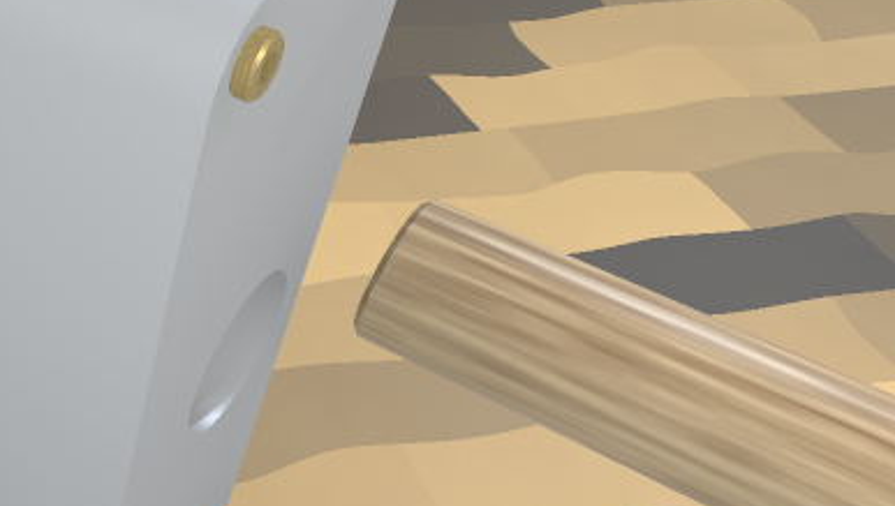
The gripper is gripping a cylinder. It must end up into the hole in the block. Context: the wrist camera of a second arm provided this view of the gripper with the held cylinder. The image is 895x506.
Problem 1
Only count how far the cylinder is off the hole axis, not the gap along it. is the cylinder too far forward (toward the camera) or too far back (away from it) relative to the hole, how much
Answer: too far back, 12 mm
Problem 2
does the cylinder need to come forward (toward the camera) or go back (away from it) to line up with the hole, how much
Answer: forward, 12 mm
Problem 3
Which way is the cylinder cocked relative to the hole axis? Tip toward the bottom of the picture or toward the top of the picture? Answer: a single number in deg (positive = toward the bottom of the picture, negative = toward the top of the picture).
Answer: -1
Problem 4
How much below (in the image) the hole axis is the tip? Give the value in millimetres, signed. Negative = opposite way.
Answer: -17
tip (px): (389, 265)
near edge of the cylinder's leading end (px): (382, 258)
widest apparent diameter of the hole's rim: 188 px
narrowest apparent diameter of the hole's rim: 41 px
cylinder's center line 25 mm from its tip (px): (596, 360)
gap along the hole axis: 9 mm
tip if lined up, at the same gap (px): (304, 386)
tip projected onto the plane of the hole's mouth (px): (324, 237)
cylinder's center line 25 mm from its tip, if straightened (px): (598, 356)
